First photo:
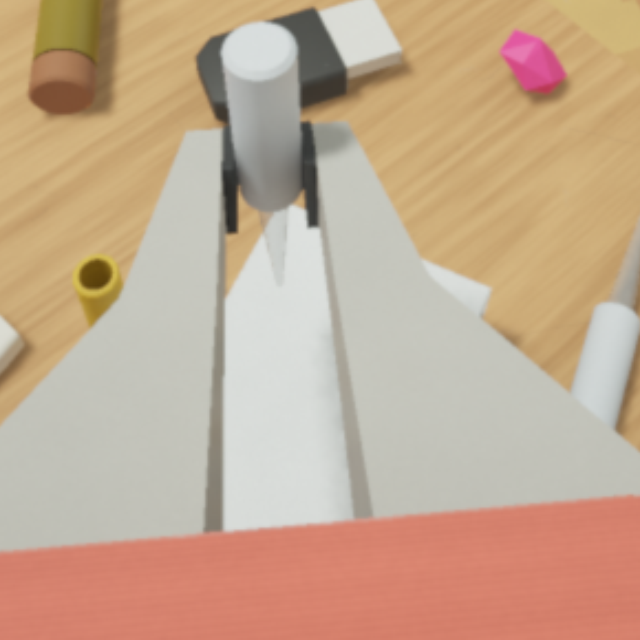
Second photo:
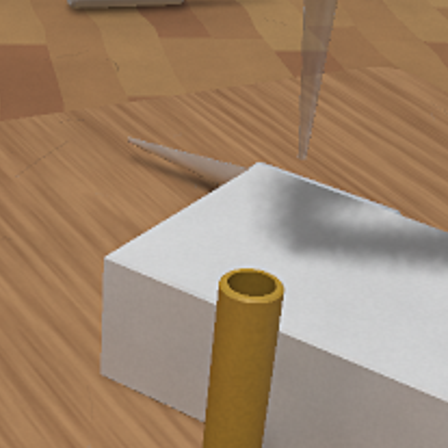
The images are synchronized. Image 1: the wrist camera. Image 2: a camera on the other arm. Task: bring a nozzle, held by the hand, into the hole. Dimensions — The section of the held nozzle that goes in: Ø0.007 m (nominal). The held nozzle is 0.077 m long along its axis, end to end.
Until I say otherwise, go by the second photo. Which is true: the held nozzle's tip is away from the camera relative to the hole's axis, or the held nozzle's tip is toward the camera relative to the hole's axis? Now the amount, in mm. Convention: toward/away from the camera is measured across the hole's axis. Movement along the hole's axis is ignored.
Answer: 39.0 mm away

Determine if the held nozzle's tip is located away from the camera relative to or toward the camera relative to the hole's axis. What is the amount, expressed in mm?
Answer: 39.0 mm away

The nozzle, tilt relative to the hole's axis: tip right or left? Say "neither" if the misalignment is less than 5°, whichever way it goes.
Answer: neither
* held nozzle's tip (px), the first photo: (279, 284)
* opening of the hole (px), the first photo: (95, 274)
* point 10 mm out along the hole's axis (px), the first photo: (88, 251)
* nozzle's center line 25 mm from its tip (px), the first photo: (274, 221)
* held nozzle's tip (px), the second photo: (302, 157)
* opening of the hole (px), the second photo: (251, 283)
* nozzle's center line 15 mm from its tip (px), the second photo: (312, 70)
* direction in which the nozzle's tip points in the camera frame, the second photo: [-0.06, 0.74, 0.67]
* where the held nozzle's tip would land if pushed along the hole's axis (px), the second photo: (299, 175)
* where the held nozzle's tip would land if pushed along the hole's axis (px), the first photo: (280, 291)
